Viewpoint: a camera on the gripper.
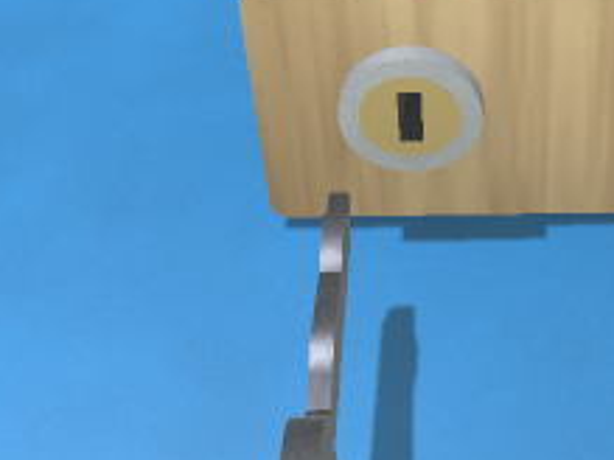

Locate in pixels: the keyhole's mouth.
(410, 117)

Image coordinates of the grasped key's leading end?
(340, 198)

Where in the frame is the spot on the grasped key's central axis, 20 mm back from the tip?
(326, 347)

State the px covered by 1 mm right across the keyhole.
7.6

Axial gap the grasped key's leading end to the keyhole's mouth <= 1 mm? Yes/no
No

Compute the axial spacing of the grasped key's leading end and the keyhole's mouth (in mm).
11.0

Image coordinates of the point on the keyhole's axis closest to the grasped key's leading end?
(403, 177)

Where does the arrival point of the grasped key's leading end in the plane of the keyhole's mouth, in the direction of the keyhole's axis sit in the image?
(350, 136)

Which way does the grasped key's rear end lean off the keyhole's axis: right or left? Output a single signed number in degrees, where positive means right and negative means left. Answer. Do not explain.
3.8

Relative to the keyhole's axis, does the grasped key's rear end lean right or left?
Right

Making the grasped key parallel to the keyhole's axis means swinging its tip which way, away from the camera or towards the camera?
Away

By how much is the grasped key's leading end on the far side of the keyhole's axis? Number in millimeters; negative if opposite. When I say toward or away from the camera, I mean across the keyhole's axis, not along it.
4.5

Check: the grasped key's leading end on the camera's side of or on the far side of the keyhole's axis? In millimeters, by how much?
4.5 mm to the far side

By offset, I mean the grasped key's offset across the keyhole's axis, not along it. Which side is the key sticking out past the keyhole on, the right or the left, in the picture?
left

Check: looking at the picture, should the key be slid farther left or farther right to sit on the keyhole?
Farther right

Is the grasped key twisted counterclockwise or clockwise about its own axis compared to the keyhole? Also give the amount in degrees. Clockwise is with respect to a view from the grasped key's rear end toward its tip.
0.0 deg
